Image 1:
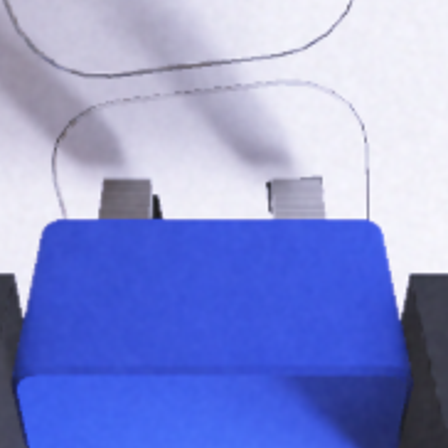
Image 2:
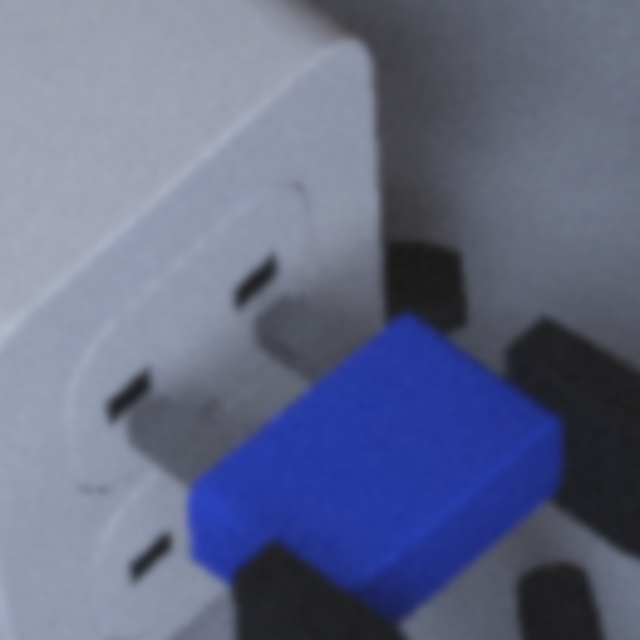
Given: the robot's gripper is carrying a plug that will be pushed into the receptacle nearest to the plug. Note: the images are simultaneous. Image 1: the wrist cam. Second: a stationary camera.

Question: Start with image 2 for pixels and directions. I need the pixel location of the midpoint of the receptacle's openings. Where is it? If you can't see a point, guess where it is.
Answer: x=192, y=338
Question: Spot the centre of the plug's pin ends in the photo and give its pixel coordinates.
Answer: x=205, y=365
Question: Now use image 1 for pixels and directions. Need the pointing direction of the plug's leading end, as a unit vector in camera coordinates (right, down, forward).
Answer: [0.00, -0.71, 0.70]
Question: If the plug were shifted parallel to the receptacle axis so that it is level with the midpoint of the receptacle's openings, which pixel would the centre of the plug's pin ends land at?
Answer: x=212, y=181
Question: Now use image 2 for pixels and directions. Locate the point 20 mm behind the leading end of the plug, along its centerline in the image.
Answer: x=327, y=454
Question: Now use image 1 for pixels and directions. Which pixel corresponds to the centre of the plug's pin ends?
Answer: x=212, y=189
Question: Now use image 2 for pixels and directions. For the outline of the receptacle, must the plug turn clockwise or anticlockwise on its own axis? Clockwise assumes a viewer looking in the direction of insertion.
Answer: Anticlockwise
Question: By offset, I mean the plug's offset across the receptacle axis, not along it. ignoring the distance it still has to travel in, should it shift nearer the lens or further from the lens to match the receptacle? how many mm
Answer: nearer the lens, 3 mm
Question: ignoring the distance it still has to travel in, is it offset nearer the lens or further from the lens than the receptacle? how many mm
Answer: further from the lens, 3 mm
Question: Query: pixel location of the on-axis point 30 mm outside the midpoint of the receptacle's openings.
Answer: x=376, y=483
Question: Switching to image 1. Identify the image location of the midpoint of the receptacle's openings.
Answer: x=214, y=204
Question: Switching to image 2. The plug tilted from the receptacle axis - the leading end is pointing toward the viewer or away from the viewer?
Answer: Away
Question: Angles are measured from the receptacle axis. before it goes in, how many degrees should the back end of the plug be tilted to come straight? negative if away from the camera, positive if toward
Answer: -3°
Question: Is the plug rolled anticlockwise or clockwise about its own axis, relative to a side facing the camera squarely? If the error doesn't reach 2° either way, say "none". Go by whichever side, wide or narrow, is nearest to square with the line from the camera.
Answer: Clockwise
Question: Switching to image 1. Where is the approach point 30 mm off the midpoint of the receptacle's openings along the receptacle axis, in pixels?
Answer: x=215, y=350
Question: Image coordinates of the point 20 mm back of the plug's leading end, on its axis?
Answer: x=212, y=289
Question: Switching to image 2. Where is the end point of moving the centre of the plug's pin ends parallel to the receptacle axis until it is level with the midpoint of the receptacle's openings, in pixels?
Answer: x=193, y=356
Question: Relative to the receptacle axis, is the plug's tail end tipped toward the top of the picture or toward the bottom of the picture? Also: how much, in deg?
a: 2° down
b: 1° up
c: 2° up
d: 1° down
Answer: c
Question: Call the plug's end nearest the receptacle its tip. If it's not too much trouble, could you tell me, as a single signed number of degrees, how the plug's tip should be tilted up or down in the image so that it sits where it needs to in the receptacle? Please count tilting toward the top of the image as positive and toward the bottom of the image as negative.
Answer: +2°
